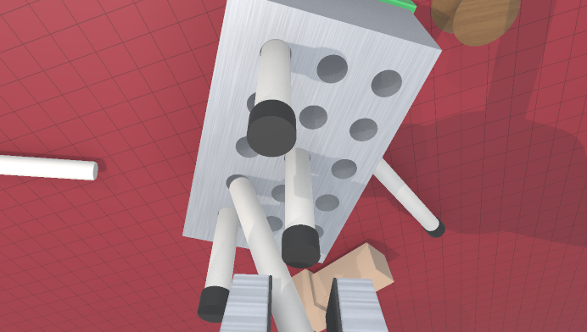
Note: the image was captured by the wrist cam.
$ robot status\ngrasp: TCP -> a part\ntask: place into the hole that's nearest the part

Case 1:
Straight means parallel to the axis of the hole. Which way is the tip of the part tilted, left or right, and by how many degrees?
Left, 19 degrees
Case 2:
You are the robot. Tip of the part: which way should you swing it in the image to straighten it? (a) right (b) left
a
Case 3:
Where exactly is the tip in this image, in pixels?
(240, 185)
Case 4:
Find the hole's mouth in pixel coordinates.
(238, 183)
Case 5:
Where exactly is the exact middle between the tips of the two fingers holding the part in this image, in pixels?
(300, 296)
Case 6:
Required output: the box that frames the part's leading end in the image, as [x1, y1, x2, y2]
[229, 177, 250, 193]
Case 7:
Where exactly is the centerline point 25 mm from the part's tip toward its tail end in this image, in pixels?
(258, 233)
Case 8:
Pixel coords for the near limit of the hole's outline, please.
(239, 174)
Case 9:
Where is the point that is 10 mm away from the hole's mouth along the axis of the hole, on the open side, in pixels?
(235, 201)
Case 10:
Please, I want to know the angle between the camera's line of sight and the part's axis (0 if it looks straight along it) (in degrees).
44
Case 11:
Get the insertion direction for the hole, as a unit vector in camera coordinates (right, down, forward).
[0.03, -0.62, 0.79]
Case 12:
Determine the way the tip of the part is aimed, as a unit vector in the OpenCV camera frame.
[-0.31, -0.60, 0.74]
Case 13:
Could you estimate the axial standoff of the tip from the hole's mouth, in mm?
1
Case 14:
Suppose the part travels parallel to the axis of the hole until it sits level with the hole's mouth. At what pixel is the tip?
(240, 182)
